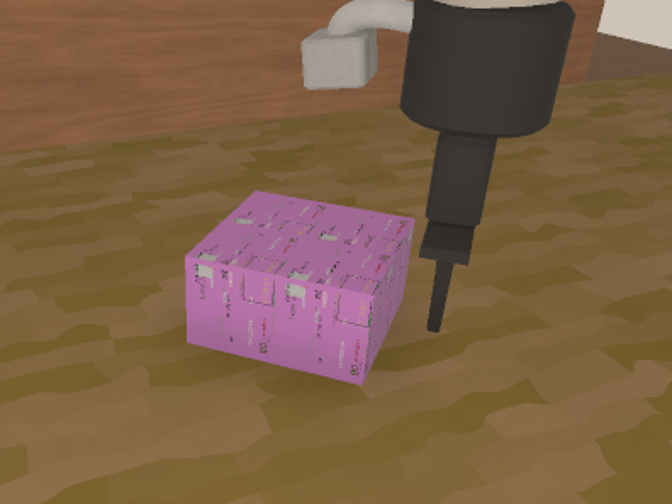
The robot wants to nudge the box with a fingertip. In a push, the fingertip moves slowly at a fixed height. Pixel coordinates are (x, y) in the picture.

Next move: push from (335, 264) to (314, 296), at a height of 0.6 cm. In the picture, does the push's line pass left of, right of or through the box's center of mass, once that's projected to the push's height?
Through it

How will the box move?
It slides along with almost no turn.
